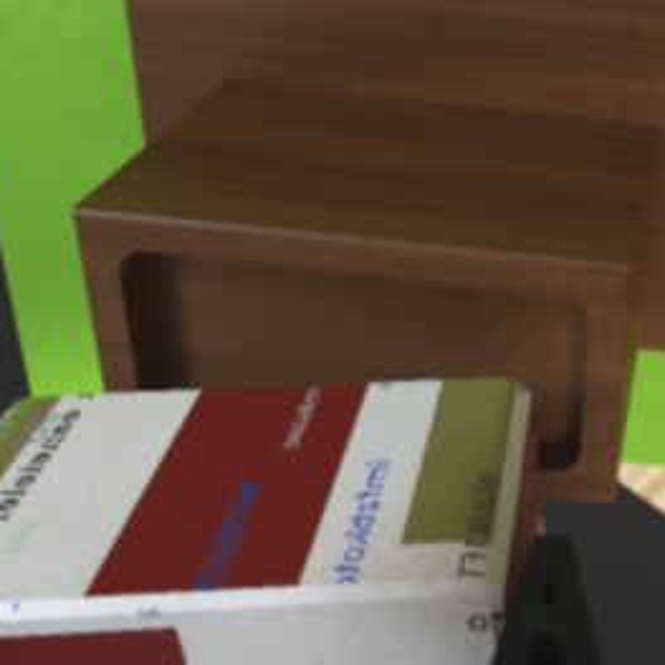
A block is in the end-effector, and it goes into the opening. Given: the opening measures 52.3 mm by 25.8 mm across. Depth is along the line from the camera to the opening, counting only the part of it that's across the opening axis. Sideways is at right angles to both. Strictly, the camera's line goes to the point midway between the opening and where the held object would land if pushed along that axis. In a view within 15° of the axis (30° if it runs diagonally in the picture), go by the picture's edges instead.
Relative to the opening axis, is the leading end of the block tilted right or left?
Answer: Left

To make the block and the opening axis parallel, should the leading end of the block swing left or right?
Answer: Right

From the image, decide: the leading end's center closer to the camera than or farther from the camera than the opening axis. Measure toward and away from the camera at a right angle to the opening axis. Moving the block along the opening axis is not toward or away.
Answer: Farther

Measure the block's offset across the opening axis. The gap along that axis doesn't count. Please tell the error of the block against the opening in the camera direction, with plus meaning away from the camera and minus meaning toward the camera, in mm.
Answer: +5.6 mm

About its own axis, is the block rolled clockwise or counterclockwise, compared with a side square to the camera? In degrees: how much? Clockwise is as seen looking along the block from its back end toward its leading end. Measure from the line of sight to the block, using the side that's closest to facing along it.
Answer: Counterclockwise, 25°

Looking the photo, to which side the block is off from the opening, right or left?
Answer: Left

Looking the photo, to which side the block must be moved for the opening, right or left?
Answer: Right

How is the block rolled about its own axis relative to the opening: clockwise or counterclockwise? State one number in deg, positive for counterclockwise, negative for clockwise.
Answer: 5

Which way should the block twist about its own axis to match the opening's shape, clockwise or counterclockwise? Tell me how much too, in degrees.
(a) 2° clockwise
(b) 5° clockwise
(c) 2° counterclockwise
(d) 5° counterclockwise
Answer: b

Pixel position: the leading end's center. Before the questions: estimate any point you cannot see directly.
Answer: (292, 473)

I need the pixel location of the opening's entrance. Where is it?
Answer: (357, 366)

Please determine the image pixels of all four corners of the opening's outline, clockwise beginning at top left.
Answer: (115, 248), (590, 297), (579, 474), (144, 430)

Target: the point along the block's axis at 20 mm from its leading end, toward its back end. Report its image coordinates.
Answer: (219, 652)

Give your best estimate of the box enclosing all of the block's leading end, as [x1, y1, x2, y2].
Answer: [18, 377, 536, 564]

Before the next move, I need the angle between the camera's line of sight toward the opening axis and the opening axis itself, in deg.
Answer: 44°

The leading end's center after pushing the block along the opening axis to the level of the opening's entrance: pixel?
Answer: (334, 397)
